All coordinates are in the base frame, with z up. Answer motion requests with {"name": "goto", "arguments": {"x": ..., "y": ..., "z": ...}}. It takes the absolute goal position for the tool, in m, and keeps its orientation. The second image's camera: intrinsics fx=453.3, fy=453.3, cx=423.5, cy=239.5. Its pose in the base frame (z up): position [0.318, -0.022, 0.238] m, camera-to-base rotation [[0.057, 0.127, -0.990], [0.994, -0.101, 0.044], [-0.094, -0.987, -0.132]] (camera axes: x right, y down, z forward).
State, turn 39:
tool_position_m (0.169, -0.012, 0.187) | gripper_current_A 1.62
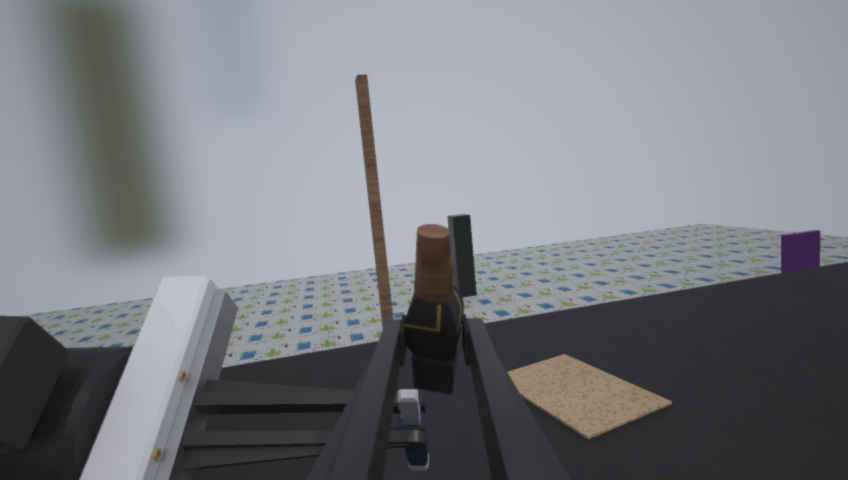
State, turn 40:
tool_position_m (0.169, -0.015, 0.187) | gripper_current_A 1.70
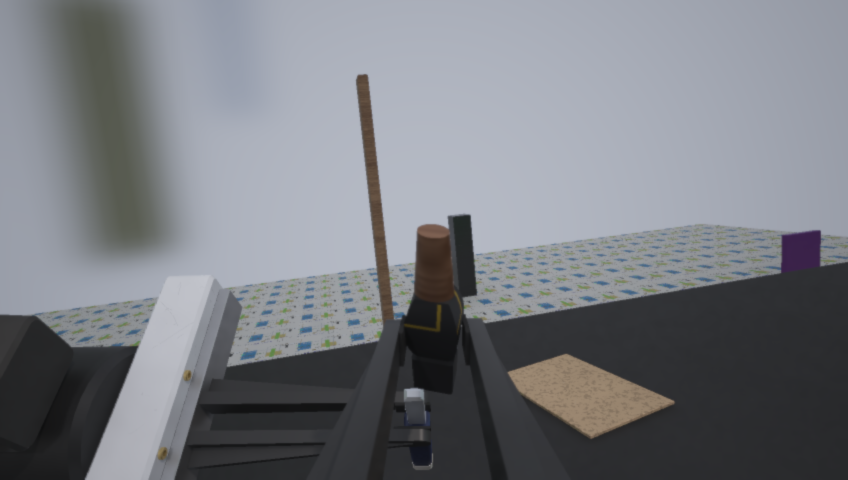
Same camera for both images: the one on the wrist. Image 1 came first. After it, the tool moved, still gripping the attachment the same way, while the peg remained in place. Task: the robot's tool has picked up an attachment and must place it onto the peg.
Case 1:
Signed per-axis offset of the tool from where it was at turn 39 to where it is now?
(0.000, -0.003, 0.000)
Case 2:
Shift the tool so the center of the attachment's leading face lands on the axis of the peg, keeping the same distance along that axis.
{"name": "goto", "arguments": {"x": 0.168, "y": -0.024, "z": 0.188}}
